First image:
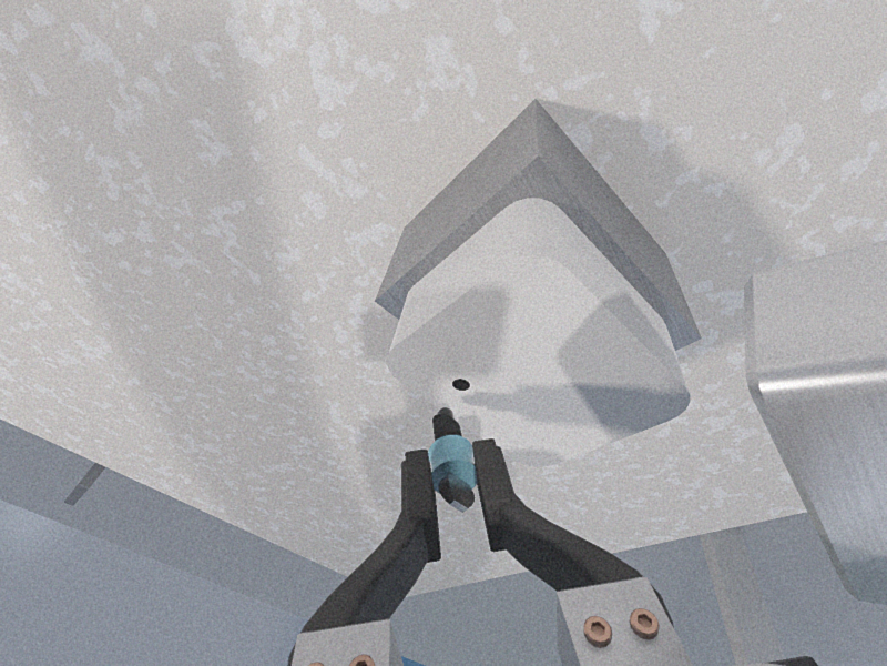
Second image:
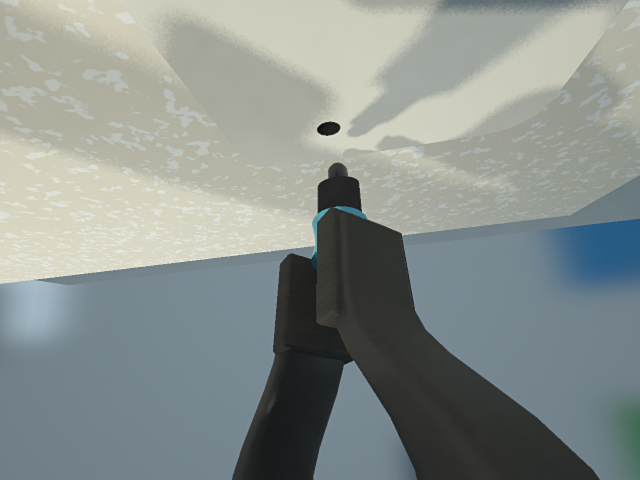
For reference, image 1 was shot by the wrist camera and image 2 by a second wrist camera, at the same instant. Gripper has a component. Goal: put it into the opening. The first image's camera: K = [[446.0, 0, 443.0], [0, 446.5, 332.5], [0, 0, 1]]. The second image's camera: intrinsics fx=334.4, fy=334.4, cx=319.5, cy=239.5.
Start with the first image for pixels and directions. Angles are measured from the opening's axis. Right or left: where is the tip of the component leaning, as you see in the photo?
left
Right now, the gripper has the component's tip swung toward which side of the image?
Left
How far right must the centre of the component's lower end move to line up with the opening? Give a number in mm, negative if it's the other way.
+4
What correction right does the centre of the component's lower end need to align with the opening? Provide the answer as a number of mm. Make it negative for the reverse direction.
+4
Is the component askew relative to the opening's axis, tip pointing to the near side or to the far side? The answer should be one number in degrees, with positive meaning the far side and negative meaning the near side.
+17.1
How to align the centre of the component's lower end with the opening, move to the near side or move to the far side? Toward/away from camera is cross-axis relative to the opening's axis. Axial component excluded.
Near side
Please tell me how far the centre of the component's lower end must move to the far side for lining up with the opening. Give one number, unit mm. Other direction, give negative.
-6
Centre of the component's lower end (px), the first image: (444, 412)
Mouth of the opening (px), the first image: (461, 384)
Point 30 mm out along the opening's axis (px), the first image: (450, 462)
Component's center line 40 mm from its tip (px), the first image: (458, 506)
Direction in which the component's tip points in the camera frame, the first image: [-0.09, -0.45, 0.89]
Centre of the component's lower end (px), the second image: (337, 168)
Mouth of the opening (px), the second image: (328, 128)
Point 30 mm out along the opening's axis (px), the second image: (340, 238)
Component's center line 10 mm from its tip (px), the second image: (338, 194)
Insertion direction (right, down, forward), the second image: [-0.09, -0.96, 0.27]
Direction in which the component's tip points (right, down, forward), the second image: [0.00, -0.81, 0.58]
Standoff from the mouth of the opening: 8 mm
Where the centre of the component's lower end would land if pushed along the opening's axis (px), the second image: (334, 143)
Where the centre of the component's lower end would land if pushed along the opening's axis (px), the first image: (447, 394)
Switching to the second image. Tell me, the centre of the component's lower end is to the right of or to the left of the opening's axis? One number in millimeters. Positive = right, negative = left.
+1
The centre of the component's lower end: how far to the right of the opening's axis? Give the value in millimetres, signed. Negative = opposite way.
+1
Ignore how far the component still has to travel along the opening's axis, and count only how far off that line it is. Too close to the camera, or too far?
Too far.
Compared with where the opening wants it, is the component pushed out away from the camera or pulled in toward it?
Pushed out
